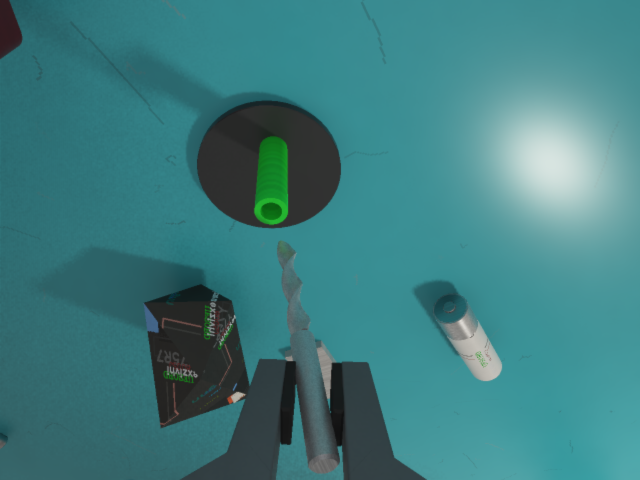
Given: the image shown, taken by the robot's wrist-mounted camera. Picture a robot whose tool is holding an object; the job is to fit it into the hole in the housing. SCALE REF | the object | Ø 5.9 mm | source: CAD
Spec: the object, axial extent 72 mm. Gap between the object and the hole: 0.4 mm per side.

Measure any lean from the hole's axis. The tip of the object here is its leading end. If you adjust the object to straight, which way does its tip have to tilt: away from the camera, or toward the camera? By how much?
Toward the camera, 8 degrees
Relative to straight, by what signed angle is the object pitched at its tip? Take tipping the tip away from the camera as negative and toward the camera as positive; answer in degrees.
-8°
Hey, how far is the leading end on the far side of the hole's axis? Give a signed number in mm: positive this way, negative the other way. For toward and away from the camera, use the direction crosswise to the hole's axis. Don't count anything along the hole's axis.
11.6
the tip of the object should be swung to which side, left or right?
right
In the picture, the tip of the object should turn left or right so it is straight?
right
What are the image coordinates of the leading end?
(285, 246)
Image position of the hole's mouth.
(271, 211)
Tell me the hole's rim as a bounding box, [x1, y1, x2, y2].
[260, 202, 282, 220]
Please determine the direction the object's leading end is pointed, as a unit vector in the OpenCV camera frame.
[-0.16, -0.54, 0.82]
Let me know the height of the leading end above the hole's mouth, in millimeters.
2.9 mm
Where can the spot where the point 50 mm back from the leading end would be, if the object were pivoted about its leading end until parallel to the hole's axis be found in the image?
(286, 390)
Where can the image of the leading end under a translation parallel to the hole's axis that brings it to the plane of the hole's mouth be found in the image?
(285, 240)
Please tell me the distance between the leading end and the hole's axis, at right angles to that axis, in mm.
12.5 mm
